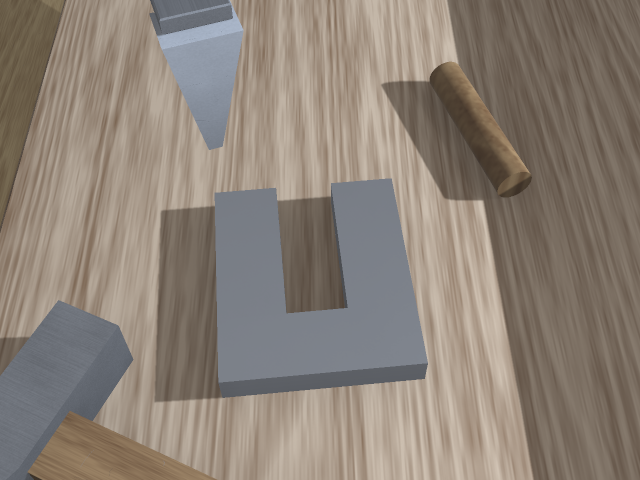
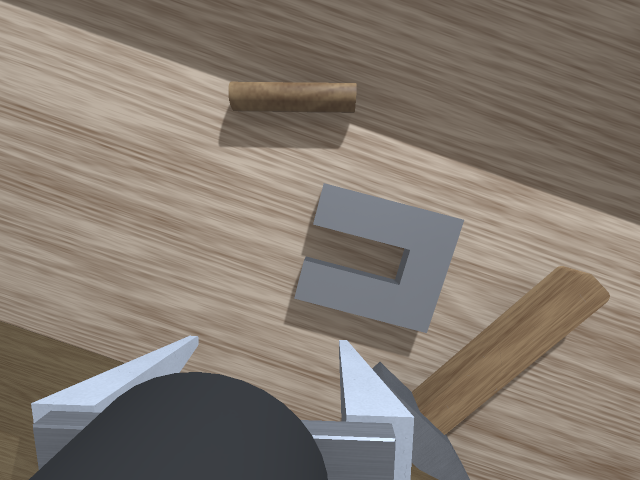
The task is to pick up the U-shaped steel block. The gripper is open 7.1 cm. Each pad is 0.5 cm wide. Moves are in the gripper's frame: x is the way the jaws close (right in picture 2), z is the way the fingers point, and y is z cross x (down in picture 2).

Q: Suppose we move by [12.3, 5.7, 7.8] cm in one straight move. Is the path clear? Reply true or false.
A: false
